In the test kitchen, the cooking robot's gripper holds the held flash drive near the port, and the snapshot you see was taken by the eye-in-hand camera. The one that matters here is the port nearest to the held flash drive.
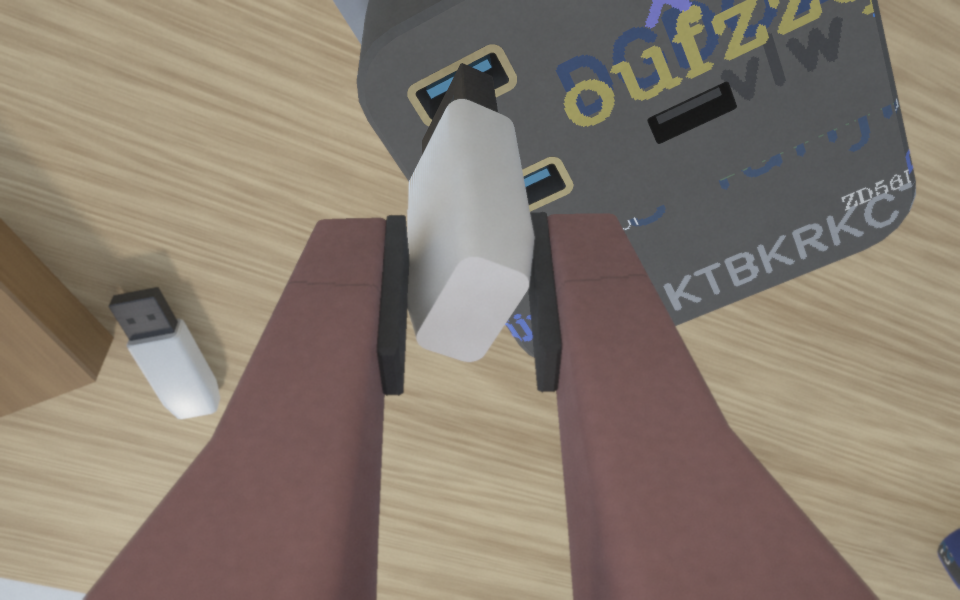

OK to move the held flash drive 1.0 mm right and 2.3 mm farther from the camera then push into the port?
No. Twist the held flash drive 36° clockwise, as seen from its rear end. Then make that move, and push it straight in.
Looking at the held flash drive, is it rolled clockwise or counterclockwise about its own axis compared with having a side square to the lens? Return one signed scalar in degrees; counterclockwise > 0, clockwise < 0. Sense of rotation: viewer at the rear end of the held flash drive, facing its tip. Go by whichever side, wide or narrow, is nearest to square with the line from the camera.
-29
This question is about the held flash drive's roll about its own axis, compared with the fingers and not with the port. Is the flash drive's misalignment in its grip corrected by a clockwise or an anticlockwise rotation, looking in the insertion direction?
Anticlockwise
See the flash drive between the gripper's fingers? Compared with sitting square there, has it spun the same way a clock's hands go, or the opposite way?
It has spun the same way as a clock's hands, by 27°.
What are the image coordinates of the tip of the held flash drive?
(456, 109)
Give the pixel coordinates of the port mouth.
(462, 86)
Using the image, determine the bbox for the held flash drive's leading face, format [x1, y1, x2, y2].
[421, 61, 493, 153]
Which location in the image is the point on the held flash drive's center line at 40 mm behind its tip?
(471, 309)
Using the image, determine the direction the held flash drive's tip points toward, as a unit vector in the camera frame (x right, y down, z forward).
[-0.06, -0.63, 0.77]
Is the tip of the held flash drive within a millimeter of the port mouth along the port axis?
No
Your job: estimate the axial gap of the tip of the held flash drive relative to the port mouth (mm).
11.3 mm
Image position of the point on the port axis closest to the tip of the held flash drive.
(465, 124)
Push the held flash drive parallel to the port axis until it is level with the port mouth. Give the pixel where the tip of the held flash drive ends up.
(453, 71)
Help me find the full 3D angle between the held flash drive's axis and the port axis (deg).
0°
